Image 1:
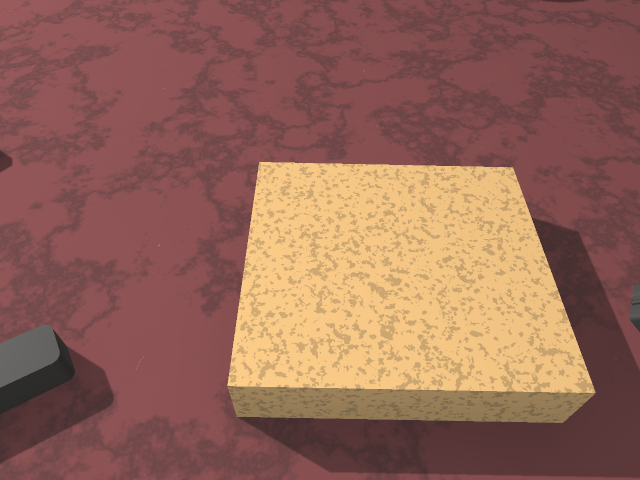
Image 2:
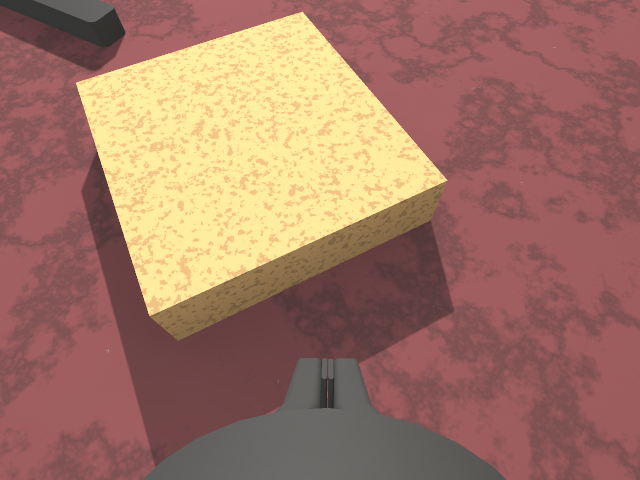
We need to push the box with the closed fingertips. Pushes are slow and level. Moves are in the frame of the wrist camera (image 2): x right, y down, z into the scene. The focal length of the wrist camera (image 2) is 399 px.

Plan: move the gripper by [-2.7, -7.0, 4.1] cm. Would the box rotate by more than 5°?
No.
